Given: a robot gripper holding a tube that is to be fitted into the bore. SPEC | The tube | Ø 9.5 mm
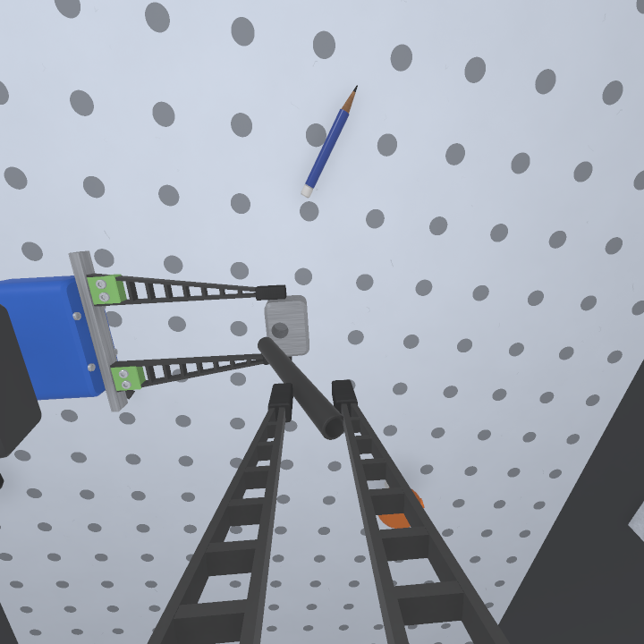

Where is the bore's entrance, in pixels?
(279, 330)
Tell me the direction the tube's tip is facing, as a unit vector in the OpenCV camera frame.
[-0.43, -0.25, 0.87]
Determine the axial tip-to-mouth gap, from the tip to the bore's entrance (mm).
16 mm
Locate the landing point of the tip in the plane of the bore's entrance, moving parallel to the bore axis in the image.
(268, 335)
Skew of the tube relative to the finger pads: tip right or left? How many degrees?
left, 21.9°
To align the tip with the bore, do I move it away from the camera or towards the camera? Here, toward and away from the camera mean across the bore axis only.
towards
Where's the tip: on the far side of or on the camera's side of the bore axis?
far side
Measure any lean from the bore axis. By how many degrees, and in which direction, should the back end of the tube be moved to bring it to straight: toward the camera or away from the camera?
7.1°, away from the camera
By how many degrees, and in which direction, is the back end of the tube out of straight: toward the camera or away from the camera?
7.1°, toward the camera
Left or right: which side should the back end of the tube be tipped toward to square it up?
Left
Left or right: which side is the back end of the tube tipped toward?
Right
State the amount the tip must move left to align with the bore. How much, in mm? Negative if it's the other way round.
-6
